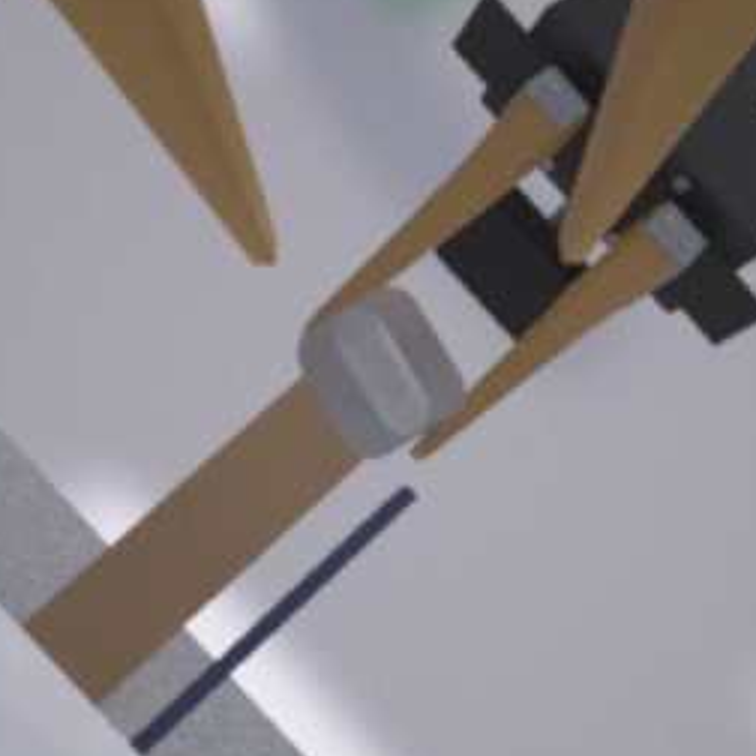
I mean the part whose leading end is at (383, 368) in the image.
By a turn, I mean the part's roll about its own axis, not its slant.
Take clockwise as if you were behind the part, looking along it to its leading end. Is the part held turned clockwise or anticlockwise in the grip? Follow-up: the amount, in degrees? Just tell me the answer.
anticlockwise, 11°
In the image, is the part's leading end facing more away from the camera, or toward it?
toward
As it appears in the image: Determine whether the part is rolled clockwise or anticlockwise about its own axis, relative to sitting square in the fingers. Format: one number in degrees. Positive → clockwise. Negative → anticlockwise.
11
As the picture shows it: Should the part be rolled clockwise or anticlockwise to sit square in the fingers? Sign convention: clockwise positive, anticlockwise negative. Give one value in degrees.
-11
